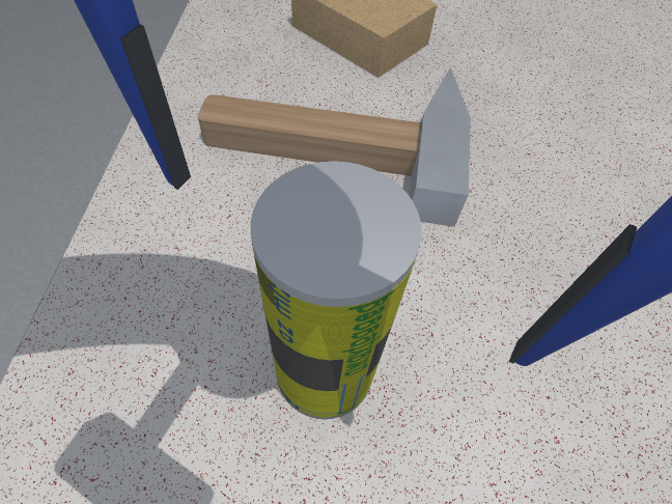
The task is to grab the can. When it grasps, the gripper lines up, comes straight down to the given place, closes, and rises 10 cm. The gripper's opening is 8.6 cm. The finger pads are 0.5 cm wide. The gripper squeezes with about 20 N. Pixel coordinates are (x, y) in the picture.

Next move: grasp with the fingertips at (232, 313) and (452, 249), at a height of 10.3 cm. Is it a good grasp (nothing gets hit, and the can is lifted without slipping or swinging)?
Yes.
